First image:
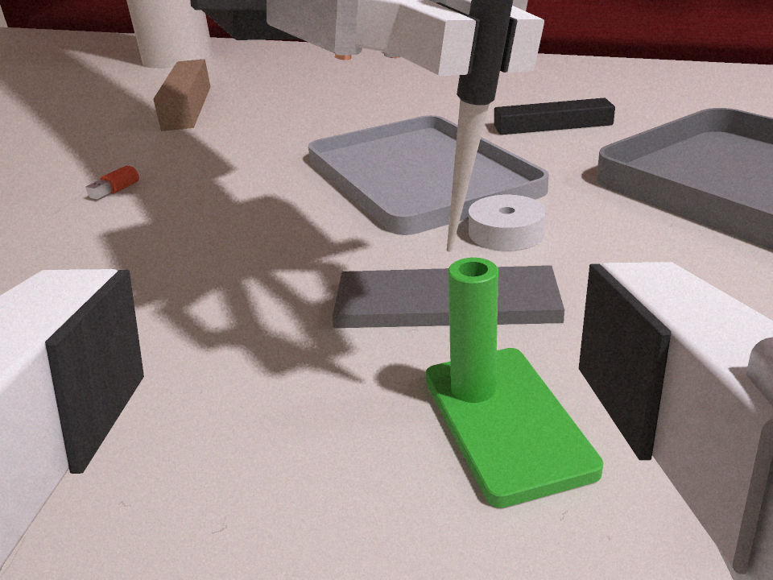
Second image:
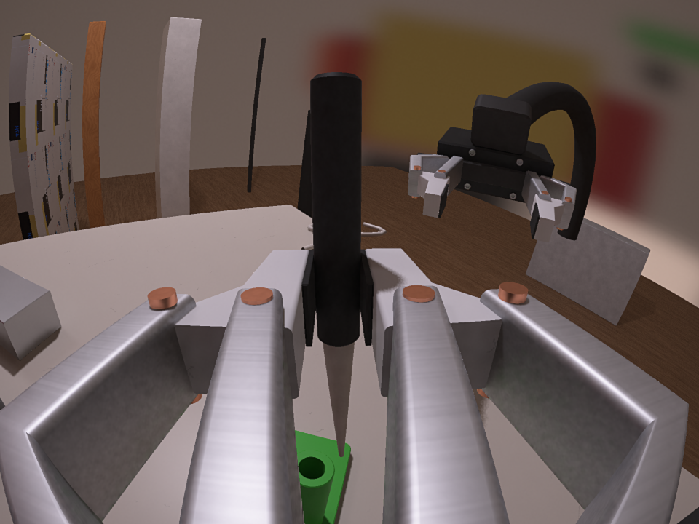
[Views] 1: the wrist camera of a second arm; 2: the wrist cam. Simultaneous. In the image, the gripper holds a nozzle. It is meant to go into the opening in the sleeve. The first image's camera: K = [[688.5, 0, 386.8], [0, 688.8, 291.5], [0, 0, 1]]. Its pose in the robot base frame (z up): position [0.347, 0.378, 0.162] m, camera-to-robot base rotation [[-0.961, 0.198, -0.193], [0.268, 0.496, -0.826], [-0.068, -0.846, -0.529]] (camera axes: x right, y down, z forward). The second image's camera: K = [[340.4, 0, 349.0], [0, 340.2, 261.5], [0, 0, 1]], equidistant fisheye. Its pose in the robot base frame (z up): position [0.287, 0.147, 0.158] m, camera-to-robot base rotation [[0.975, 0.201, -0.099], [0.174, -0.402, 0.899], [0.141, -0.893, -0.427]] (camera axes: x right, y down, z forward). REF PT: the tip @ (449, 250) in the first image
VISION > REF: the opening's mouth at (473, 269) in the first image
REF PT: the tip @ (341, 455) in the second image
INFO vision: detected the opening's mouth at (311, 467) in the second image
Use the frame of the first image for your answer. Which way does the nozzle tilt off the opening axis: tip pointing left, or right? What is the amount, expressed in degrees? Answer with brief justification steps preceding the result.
Tip at (449, 250)
50 mm back along its center line: (478, 82)
If it were straight, that would be at (445, 81)
The difference has a component of 32.8 px right
At about 3.9 px/mm, that's 32.8 / 3.9 = 8.4 mm
Its top leans asin(8.4 / 50) = 10° that way, so its tip points left
=> 10 deg left
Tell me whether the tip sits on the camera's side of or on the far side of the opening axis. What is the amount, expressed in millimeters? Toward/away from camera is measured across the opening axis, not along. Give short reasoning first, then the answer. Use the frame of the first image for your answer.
The first image: tip at (449, 250), opening at (473, 269)
The second image: tip at (341, 455), opening at (311, 467)
Let g be the gap along the axis, d the offset away from the first image's camera, and s the offset to the right in the first image
s ≈ -7.2 mm
In the first image it looks 5.5 mm out along the axis: 0.86 g + 0.51 d + 0.01 s = 5.5
In the second image it looks 5.3 mm out along the axis: 0.49 g - 0.77 d + 0.41 s = 5.3
Solving: g = 9.3 mm, d = -4.8 mm
=> 4.8 mm to the camera's side
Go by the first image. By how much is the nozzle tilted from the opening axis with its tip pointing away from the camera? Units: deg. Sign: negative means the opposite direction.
0
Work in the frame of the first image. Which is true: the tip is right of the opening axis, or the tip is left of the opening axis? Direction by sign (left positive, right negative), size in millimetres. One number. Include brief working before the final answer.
Tip at (449, 250), opening at (473, 269)
Gap along the axis ≈ 9.3 mm
Pushed straight in, it lands at (449, 277)
Its miss has a component of 23.6 px left
Scale that way ≈ 3.28 px/mm
Offset = 23.6 / 3.28 = 7.2 mm
=> 7.2
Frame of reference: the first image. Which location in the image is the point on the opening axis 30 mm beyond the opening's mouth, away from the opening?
(473, 178)
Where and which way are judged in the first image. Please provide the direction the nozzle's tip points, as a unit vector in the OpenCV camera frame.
[-0.10, 0.83, 0.55]
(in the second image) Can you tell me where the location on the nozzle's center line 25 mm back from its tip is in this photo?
(339, 400)
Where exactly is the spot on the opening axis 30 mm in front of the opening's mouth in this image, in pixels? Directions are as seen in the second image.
(319, 415)
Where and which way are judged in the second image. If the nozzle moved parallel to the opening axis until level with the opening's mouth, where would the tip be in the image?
(337, 468)
